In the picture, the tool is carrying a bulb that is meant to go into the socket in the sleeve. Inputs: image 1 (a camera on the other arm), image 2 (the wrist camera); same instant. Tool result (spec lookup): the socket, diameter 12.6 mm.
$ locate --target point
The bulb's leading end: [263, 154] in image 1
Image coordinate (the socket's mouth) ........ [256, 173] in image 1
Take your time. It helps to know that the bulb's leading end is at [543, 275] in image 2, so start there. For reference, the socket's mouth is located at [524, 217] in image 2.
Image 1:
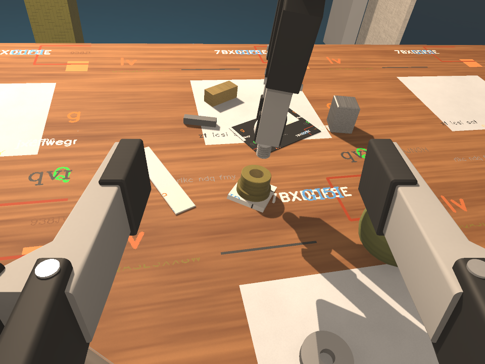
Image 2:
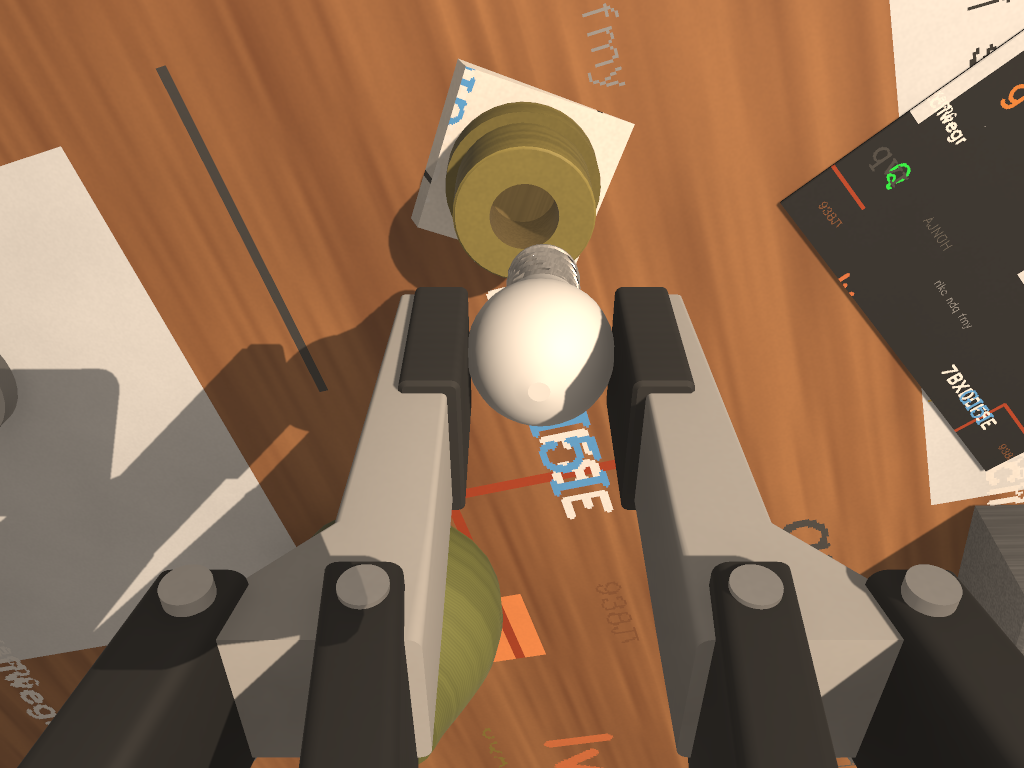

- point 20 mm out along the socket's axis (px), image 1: [260, 154]
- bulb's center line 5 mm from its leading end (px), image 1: [263, 149]
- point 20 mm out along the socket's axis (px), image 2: [526, 268]
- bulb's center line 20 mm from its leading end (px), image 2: [541, 334]
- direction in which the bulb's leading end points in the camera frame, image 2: [0.05, -0.53, 0.84]
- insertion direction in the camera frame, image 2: [-0.01, -0.57, 0.82]
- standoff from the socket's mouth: 1.79 cm
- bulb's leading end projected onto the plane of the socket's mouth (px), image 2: [539, 229]
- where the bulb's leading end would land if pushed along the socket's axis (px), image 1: [259, 171]
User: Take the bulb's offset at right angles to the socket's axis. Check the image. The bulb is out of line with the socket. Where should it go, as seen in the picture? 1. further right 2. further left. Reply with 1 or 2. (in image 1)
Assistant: 2
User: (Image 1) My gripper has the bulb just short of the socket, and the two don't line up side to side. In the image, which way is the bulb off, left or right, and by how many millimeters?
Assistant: Right, 2.3 mm
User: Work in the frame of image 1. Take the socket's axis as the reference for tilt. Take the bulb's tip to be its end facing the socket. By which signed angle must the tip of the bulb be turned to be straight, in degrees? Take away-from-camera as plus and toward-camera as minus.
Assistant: -3.3°
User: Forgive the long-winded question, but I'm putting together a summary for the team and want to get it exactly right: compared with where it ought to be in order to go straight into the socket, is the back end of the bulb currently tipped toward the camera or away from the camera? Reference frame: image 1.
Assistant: Toward
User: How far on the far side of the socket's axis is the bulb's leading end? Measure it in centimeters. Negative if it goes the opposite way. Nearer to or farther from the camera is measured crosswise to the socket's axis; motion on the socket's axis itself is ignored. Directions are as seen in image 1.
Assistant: 0.30
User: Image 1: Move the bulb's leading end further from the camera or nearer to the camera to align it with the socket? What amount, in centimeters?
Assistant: nearer, 0.30 cm
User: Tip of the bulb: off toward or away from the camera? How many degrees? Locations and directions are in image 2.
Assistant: Away, 2.5°
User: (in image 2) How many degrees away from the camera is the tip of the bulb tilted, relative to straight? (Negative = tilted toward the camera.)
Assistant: 2.5°
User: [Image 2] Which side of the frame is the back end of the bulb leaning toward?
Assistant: Left
